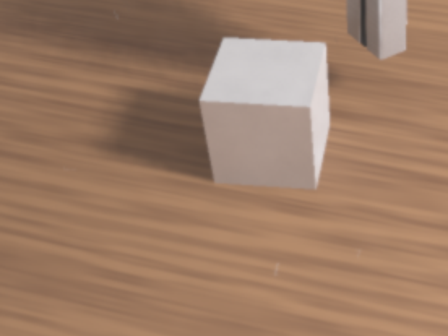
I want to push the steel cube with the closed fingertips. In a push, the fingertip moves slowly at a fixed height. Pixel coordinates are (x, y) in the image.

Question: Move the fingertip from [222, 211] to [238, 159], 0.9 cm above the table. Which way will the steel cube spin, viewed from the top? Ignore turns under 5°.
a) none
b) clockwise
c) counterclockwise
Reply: b
